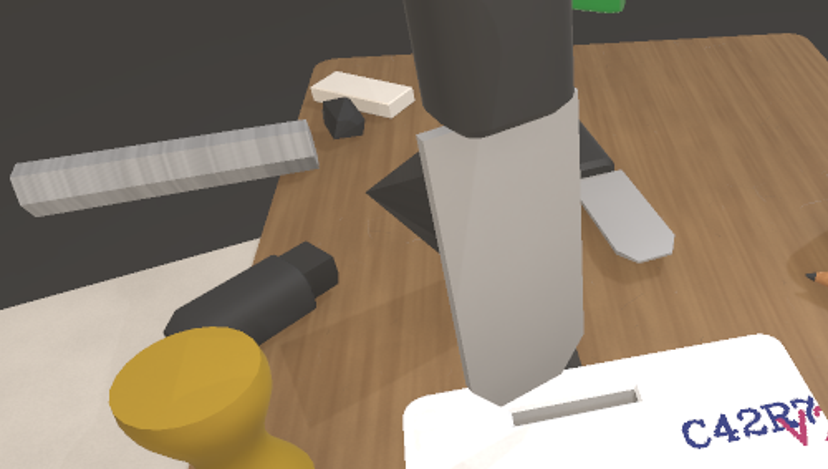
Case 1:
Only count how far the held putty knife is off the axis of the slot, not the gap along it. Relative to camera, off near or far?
Near
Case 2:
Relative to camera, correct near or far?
Far
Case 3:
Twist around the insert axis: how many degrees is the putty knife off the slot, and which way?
23°, counterclockwise
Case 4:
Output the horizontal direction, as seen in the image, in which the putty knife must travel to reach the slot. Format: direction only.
right
